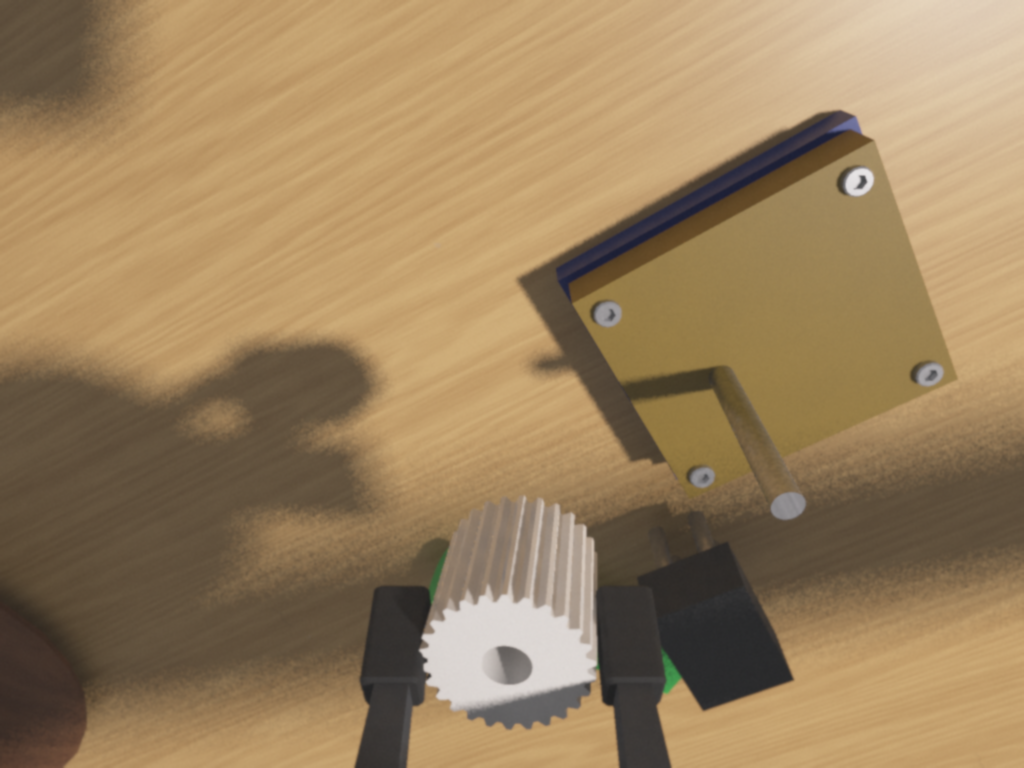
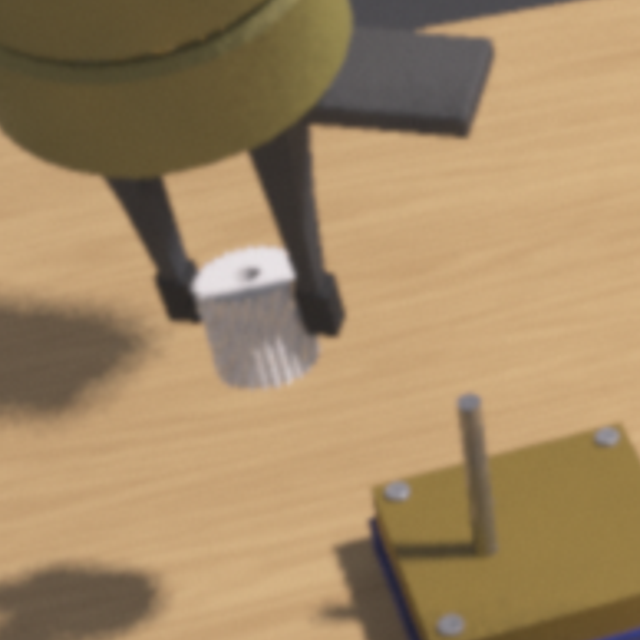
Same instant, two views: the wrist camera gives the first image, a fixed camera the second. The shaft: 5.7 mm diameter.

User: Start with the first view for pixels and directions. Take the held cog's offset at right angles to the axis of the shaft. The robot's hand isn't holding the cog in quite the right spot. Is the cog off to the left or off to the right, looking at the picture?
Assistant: It's off to the left.
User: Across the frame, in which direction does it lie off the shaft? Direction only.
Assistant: left
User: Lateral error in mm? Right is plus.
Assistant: -43.8 mm
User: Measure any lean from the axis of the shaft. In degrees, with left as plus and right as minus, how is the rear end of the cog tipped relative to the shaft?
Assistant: +4.6°
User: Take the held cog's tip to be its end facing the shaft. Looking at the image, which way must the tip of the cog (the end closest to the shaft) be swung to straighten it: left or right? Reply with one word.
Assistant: left
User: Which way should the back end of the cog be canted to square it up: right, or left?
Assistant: It should be canted right.
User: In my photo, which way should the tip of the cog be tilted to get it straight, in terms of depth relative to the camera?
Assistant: Toward the camera
